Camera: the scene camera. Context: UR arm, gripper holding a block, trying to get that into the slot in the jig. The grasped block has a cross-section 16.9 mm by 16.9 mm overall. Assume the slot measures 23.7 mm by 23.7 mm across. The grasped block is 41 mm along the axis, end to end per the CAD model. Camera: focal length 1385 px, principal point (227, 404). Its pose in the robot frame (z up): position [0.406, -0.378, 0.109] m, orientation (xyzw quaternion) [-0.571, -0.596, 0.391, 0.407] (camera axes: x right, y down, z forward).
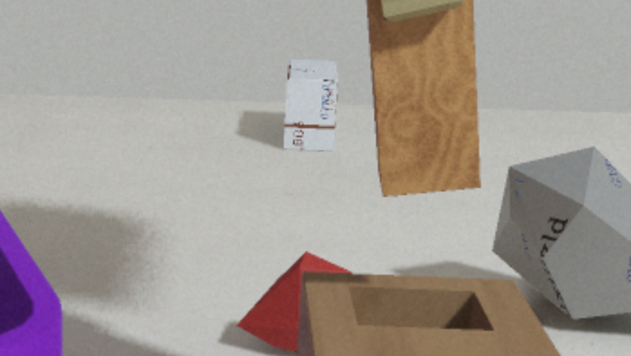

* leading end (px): (427, 180)
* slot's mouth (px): (418, 307)
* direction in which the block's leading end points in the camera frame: [0.11, 0.91, 0.40]
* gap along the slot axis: 22.1 mm
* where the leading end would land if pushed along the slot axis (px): (416, 298)
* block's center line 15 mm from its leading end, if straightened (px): (435, 94)

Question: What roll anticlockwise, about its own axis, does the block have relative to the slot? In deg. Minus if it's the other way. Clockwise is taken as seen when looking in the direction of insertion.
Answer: -2

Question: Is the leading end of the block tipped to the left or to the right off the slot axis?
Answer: right

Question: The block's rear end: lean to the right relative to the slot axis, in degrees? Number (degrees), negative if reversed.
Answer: -8

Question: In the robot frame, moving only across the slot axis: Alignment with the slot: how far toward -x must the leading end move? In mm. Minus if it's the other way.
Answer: -5.4

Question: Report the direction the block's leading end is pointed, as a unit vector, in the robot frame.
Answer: [-0.04, 0.15, -0.99]

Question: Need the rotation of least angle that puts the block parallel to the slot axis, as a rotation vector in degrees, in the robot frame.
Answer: [-9, -2, 0]

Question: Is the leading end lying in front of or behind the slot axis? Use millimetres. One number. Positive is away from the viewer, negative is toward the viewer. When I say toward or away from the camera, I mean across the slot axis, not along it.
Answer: 5.4

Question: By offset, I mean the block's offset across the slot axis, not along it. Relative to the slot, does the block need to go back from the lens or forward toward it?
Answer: Forward toward the lens, 5.4 mm.

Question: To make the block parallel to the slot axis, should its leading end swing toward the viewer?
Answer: yes

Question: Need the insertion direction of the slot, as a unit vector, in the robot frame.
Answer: [0.00, 0.00, -1.00]
